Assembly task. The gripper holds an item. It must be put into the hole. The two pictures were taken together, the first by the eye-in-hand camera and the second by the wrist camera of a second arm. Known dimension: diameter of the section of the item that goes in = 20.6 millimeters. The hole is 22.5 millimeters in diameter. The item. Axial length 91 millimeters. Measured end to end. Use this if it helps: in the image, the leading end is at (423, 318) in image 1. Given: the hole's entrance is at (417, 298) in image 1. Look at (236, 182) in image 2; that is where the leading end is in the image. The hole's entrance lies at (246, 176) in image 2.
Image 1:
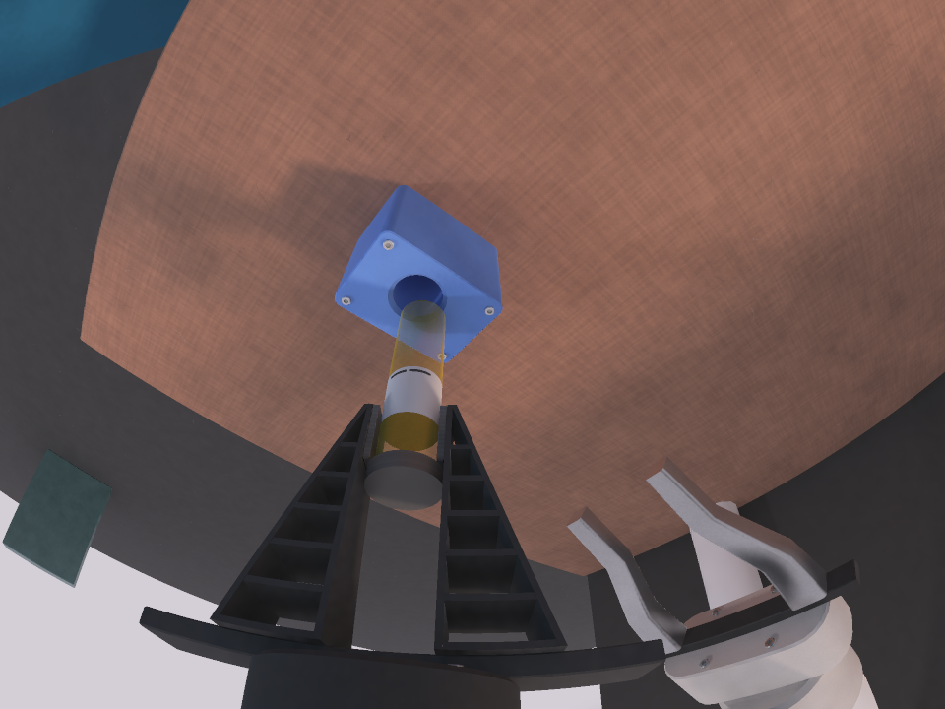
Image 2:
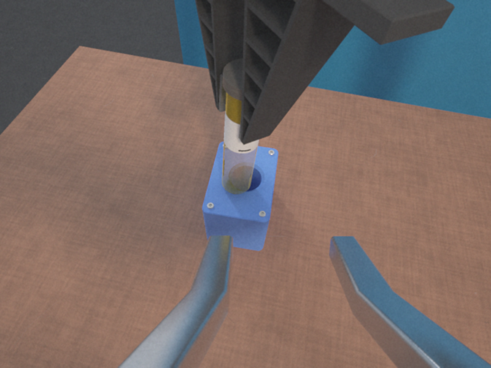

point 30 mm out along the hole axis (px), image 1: (410, 343)
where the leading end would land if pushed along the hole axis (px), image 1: (423, 316)
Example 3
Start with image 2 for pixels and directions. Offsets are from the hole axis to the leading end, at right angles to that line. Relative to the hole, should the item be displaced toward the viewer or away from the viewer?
Away from the viewer
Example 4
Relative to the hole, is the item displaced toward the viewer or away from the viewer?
Toward the viewer
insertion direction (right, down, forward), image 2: [-0.04, 0.55, 0.83]
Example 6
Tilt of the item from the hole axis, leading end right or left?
left
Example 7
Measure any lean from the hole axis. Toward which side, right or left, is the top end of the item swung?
right
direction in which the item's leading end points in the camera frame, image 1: [-0.01, -0.63, 0.77]
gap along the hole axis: 2 mm
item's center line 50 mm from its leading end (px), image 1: (413, 396)
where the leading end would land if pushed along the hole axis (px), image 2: (236, 183)
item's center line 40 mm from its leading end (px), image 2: (240, 145)
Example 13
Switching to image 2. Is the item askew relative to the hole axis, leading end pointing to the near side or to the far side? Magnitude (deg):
near side, 1 degree
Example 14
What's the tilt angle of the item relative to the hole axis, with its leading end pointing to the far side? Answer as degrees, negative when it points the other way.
-1
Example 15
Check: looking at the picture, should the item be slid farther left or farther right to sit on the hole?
Farther right
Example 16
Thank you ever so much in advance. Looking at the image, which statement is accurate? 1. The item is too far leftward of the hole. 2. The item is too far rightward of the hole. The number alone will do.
1
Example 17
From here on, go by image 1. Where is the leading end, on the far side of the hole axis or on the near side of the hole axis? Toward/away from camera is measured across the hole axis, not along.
far side
